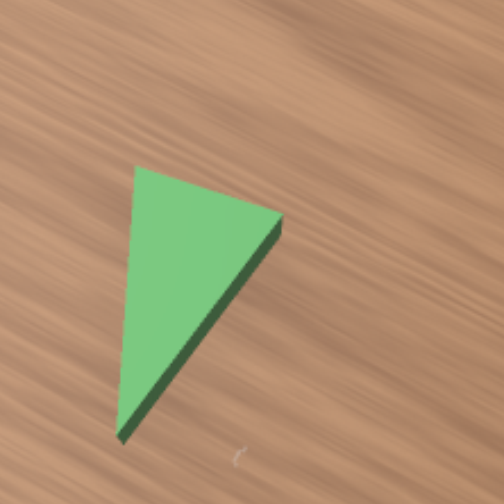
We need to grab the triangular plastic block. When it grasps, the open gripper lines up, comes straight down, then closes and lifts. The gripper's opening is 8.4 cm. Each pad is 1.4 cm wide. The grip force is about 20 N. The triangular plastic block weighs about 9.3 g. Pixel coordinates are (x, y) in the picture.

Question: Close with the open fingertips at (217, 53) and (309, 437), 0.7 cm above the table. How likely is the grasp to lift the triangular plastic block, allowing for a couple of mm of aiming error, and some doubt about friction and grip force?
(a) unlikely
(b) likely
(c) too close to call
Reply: c
